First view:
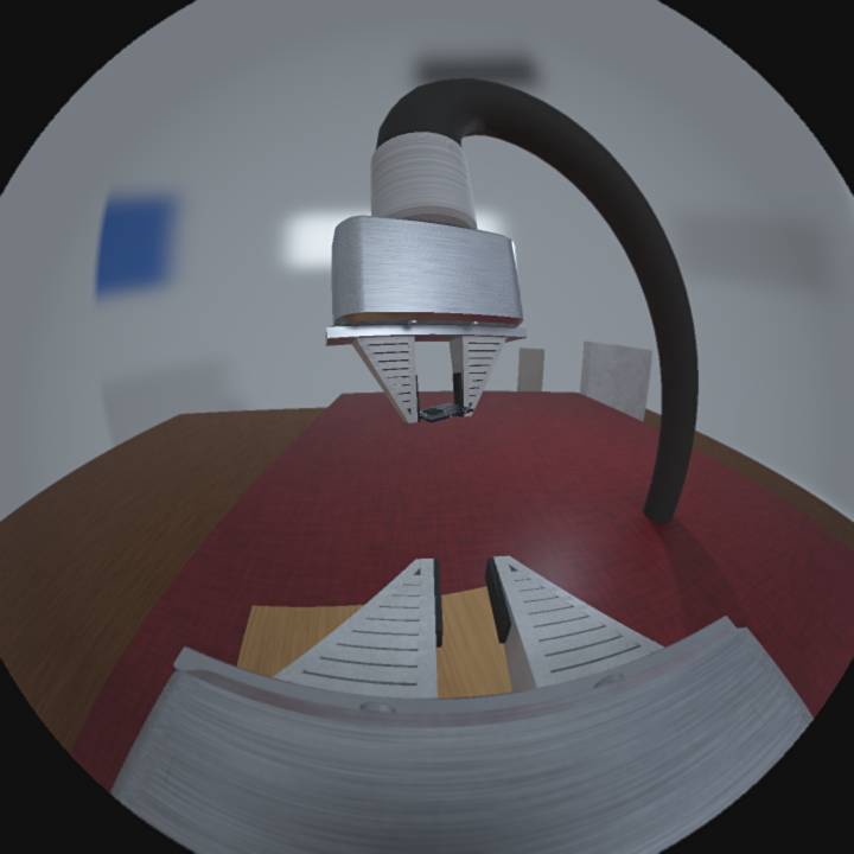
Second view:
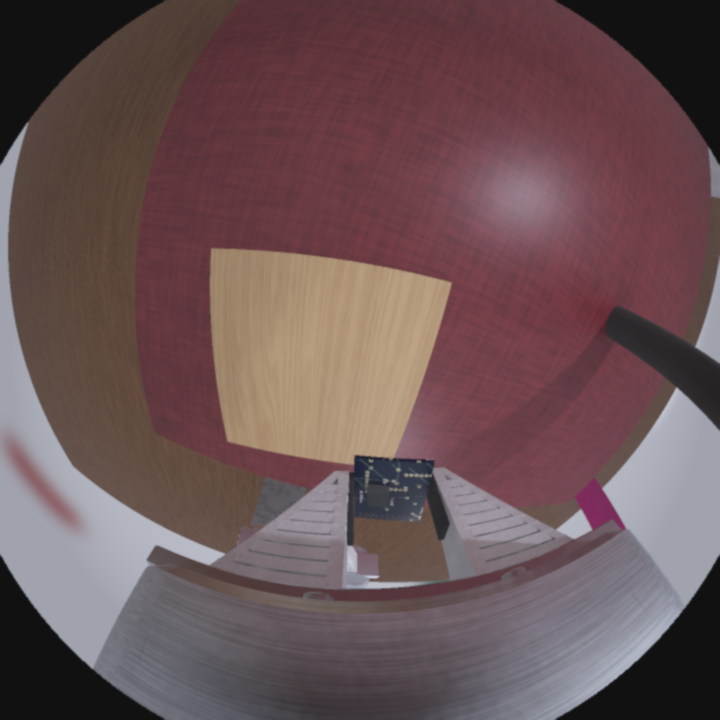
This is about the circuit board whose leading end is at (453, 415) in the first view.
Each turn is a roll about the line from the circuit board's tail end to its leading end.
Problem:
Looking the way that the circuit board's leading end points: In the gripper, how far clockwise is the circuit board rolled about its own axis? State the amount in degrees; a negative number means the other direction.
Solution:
8
